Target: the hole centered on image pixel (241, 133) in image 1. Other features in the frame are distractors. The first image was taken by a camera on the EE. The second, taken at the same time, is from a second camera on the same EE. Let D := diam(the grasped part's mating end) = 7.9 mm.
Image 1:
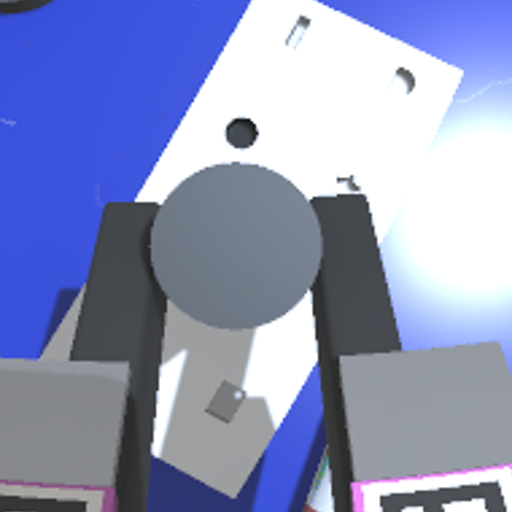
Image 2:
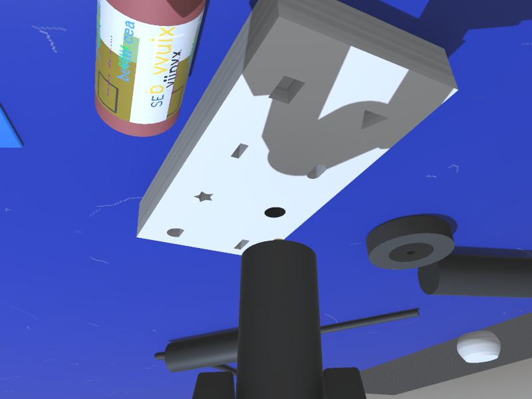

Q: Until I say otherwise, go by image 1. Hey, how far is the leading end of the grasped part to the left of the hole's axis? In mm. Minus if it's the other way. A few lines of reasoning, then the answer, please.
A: Tip at (236, 250), hole at (241, 133)
Gap along the axis ≈ 28.4 mm
Pushed straight in, it lands at (243, 258)
Its miss has a component of 1.1 px right
Scale that way ≈ 4.09 px/mm
Offset = 1.1 / 4.09 = 0.3 mm
Answer: -0.3
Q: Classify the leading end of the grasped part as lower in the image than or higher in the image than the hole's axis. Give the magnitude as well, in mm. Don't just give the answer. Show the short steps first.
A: Tip at (236, 250), hole at (241, 133)
Gap along the axis ≈ 28.4 mm
Pushed straight in, it lands at (243, 258)
Its miss has a component of 125.3 px toward the bottom of the picture
Scale that way ≈ 3.99 px/mm
Offset = 125.3 / 3.99 = 31.4 mm
Answer: 31.4 mm lower
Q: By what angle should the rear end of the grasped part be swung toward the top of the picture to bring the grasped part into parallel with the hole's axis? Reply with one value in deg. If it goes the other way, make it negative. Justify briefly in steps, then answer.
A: Tip at (236, 250)
50 mm back along its center line: (236, 247)
If it were straight, that would be at (216, 227)
The difference has a component of 19.9 px toward the bottom of the picture
At about 6.42 px/mm, that's 19.9 / 6.42 = 3.1 mm
Its rear end leans asin(3.1 / 50) = 4° that way, so its tip points toward the top of the picture
Answer: +4
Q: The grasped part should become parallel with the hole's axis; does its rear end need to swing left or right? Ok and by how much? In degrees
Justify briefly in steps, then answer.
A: Tip at (236, 250)
50 mm back along its center line: (236, 247)
If it were straight, that would be at (216, 227)
The difference has a component of 19.3 px right
At about 6.58 px/mm, that's 19.3 / 6.58 = 2.9 mm
Its rear end leans asin(2.9 / 50) = 3° that way, so its tip points left
Answer: 3° left
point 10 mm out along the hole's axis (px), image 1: (239, 124)
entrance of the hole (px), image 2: (274, 212)
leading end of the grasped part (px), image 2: (278, 242)
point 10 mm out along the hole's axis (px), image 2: (276, 235)
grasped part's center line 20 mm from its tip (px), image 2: (279, 303)
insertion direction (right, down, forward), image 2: [-0.05, -0.85, 0.52]
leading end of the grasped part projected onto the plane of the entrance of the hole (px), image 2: (273, 165)
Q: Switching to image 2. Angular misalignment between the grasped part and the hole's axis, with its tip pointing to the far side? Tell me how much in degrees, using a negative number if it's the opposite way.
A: +4
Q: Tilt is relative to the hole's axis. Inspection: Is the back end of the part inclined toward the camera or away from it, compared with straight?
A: The back end is inclined 4° toward the camera.
